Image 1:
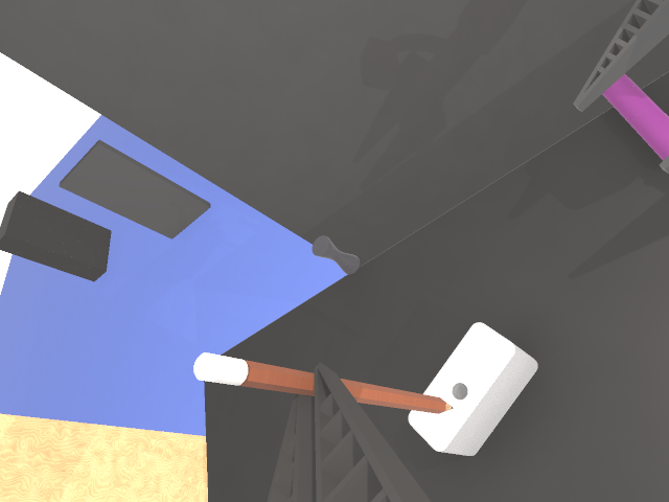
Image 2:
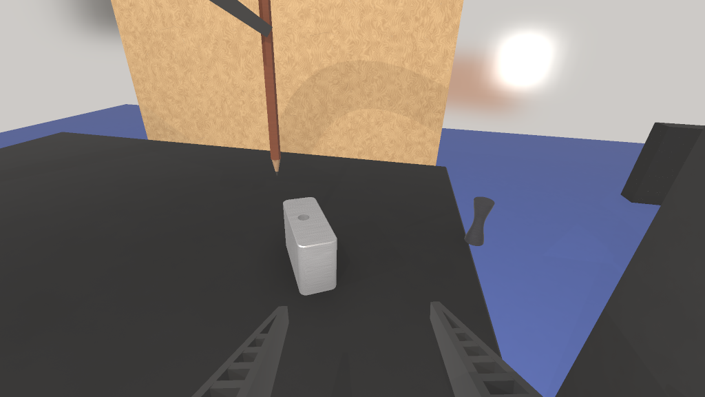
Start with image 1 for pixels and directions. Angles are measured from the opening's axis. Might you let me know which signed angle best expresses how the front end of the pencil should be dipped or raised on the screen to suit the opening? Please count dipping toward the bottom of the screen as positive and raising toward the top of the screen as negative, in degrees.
+4°

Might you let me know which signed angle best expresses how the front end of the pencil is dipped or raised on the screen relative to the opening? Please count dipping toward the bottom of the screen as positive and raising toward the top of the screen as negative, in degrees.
-4°

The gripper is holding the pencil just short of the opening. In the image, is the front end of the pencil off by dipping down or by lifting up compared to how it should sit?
up

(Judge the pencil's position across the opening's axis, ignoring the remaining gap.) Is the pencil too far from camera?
No

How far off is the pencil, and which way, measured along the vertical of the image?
9.9 mm toward the bottom

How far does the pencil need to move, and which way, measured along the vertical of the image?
9.9 mm toward the top

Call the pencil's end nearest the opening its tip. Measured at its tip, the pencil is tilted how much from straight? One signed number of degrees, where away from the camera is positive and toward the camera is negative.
-2°

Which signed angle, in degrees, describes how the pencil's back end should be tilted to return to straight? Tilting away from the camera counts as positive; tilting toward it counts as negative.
-2°
